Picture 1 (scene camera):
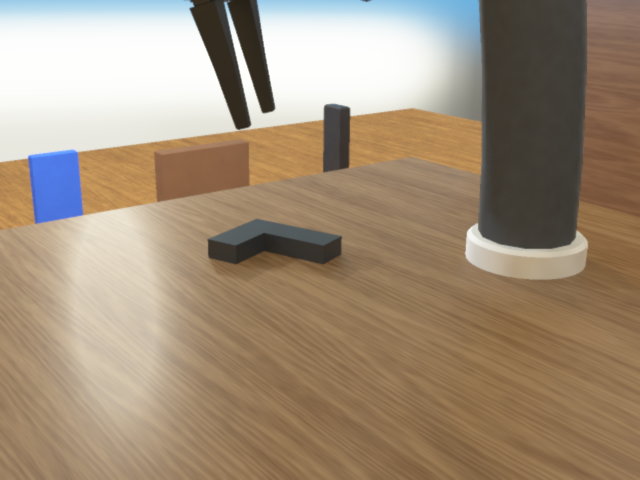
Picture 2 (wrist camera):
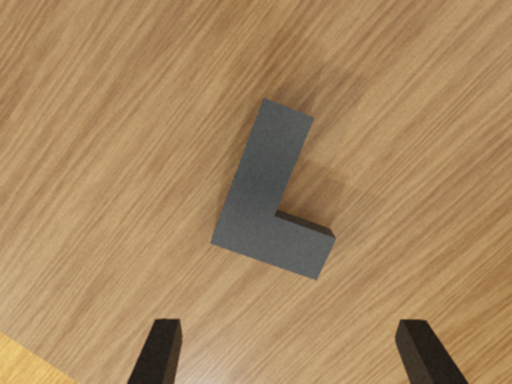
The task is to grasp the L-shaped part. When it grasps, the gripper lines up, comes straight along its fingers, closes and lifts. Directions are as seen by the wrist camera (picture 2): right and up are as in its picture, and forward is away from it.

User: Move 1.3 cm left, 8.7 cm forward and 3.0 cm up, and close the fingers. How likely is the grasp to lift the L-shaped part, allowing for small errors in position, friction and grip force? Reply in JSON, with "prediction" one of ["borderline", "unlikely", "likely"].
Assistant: {"prediction": "borderline"}

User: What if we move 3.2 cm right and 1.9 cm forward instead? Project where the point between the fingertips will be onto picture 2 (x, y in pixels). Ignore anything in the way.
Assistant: (378, 306)

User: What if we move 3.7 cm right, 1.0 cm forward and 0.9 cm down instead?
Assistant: (403, 344)
